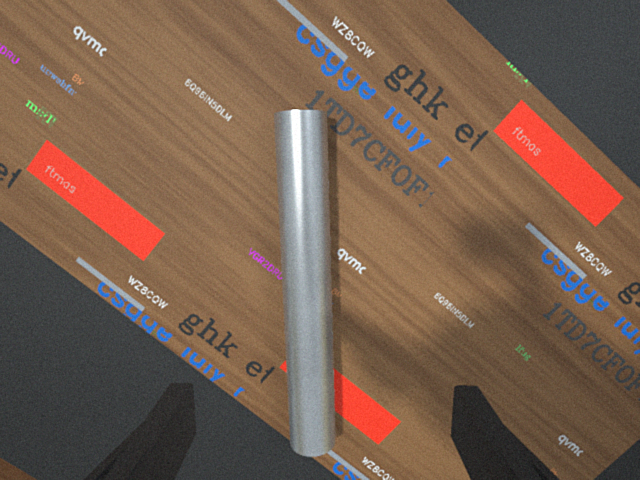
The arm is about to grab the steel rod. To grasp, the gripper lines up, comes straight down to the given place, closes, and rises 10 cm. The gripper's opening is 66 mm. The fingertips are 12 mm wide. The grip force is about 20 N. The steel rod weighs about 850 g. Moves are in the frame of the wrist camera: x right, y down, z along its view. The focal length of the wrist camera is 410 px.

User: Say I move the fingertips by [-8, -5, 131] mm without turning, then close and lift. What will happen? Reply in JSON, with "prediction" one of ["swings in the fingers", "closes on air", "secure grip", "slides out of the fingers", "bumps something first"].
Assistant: {"prediction": "secure grip"}

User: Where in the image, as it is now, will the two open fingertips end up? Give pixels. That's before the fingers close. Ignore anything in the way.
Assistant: [250, 306] and [364, 307]

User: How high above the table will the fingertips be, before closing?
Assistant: 7 mm

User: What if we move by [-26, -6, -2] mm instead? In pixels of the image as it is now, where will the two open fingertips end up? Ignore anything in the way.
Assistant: [88, 388] and [349, 390]

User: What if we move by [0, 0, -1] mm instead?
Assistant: [194, 411] and [452, 413]

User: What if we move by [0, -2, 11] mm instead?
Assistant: [206, 387] and [438, 389]

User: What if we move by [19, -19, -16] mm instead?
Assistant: [258, 351] and [561, 353]

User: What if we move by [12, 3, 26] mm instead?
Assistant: [256, 385] and [462, 386]
